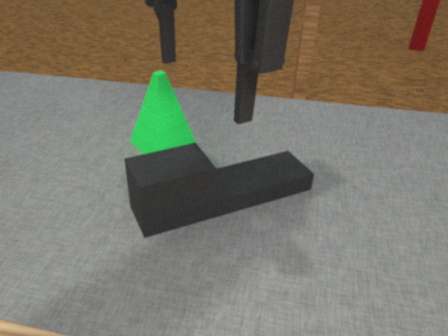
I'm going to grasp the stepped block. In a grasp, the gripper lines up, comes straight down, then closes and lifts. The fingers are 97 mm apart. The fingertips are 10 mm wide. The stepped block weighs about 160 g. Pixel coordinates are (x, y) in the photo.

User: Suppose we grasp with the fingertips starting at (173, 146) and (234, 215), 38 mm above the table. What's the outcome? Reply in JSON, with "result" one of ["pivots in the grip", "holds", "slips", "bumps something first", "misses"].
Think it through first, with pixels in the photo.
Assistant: Way in: clear.
The fingers overlap it by 11 mm from their tips.
Width at the pads: 39 mm
Once gripped, the pads press on it head-on.
Weight: about 160 g
Center of mass: (202, 186), 7 mm horizontally from the middle of where it's gripped
The pads can hold that.
Answer: {"result": "holds"}
